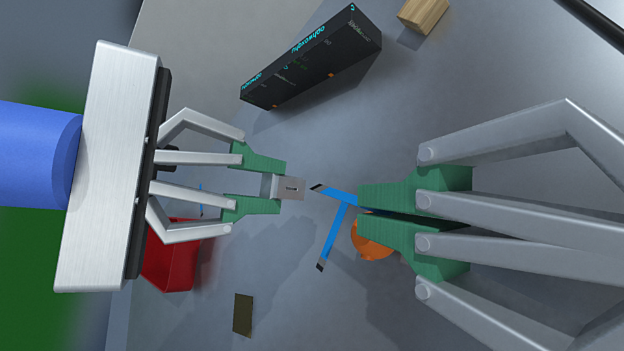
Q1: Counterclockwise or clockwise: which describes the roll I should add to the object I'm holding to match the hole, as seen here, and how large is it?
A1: Clockwise, 30°.
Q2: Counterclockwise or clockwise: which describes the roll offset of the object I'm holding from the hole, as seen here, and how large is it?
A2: Counterclockwise, 30°.
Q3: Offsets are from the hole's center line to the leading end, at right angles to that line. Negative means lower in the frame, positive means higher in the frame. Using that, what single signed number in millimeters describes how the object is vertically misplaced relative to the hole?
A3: +3.1 mm
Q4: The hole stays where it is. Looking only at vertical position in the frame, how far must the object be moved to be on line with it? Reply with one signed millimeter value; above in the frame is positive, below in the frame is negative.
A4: -3.1 mm
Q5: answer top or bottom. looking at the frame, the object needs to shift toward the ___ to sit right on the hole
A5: bottom
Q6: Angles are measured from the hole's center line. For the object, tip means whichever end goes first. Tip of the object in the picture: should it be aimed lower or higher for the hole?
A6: lower
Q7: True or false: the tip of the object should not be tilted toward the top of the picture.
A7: True
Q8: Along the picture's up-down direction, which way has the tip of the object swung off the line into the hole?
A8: Upward
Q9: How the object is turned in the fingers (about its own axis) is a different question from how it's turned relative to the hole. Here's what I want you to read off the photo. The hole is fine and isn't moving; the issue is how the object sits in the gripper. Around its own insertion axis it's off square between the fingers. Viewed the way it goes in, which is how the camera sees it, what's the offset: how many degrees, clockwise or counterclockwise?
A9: 23 degrees counterclockwise
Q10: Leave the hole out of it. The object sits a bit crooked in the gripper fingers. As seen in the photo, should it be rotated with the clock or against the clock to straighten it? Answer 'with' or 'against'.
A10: with
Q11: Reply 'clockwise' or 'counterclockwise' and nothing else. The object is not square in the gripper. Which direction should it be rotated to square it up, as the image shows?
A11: clockwise
